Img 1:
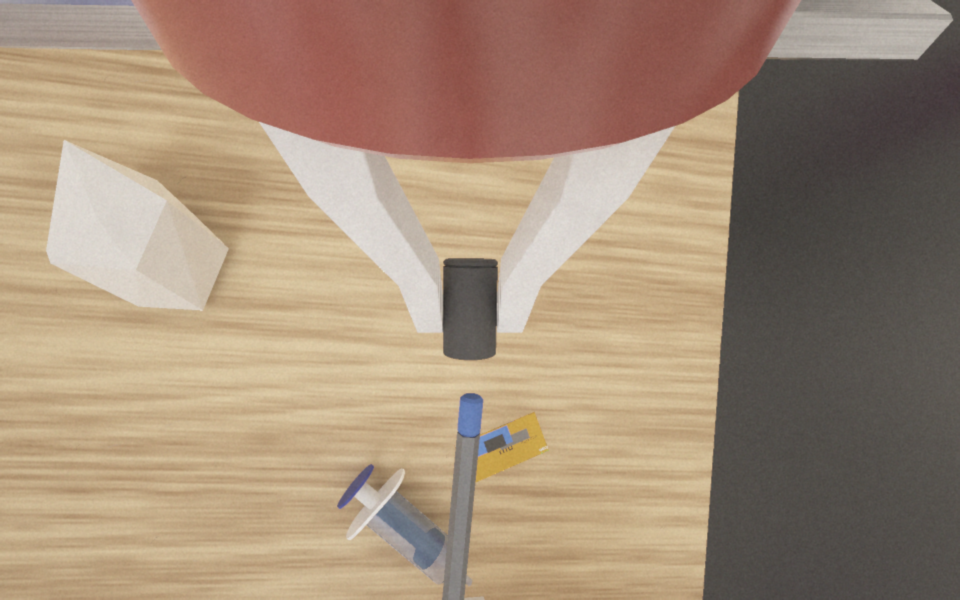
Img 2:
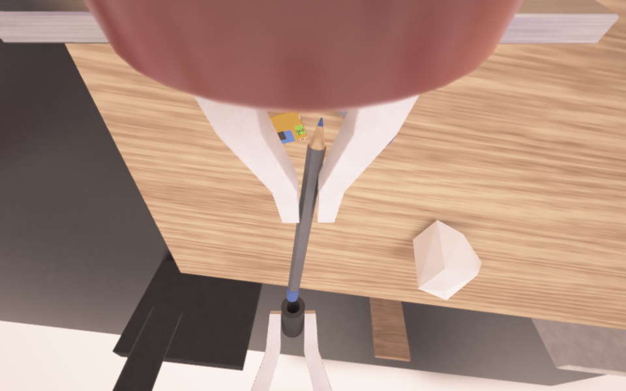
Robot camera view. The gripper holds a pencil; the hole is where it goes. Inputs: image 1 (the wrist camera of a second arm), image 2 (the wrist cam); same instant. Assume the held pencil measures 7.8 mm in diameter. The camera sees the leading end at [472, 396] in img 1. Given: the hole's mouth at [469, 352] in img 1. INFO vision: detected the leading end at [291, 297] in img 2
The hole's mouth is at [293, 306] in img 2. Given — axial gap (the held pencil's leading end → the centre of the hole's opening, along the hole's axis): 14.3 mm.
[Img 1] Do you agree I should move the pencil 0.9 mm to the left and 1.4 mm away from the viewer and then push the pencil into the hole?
No. Swing the pencil's back end 4 degrees to the right, pivoting on its leading end. Then make that move, and slide it straight in.
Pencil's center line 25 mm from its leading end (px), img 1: [465, 467]
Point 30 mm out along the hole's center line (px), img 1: [468, 438]
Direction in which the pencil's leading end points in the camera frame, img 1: [0.09, -0.99, -0.12]
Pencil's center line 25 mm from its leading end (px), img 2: [295, 276]
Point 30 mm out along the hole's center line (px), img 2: [293, 282]
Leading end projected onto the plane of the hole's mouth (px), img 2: [291, 308]
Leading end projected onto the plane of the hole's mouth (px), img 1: [472, 353]
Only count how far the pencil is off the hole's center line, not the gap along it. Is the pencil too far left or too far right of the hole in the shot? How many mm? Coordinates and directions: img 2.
Left, 1.0 mm
